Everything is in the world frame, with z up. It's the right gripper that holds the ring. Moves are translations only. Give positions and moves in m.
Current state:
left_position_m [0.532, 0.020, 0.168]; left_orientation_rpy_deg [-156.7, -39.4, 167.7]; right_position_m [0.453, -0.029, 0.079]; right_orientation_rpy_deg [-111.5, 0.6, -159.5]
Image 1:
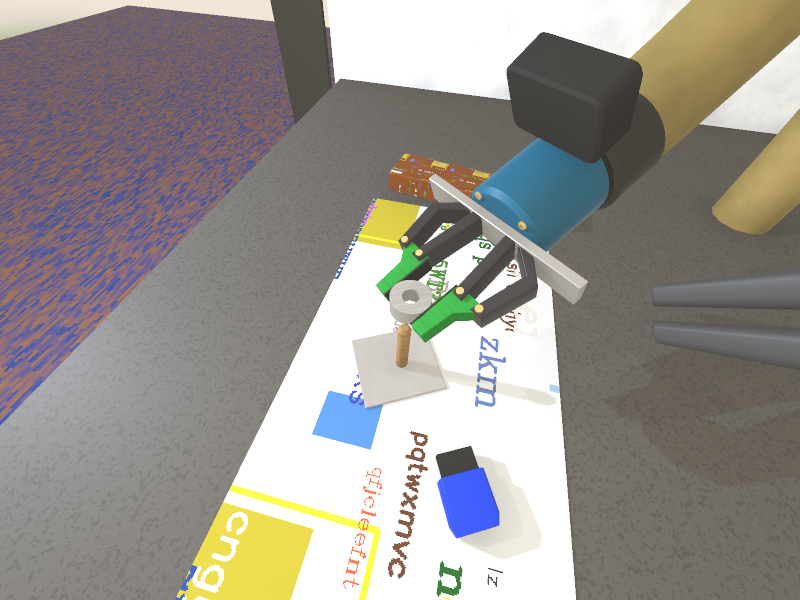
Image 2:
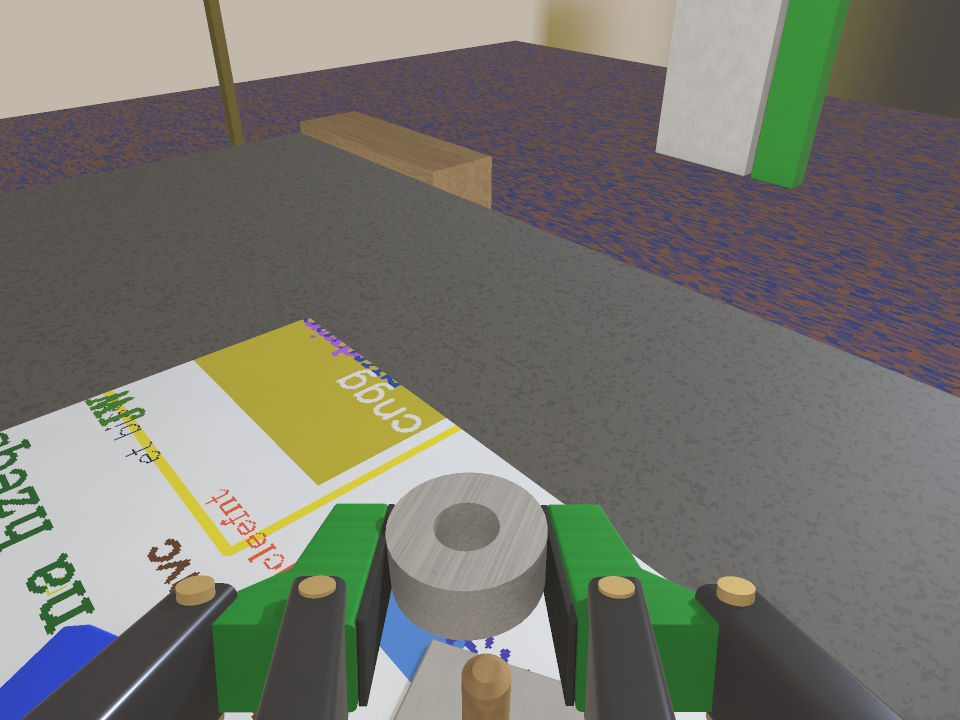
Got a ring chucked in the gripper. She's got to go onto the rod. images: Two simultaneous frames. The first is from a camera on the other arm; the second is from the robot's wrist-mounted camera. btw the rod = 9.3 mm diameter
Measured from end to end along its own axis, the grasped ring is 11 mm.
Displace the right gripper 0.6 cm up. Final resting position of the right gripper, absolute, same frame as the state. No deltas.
[0.453, -0.029, 0.085]
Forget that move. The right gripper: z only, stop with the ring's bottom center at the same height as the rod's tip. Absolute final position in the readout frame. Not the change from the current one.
[0.453, -0.029, 0.053]
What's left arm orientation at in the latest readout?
[-156.7, -39.4, 167.7]
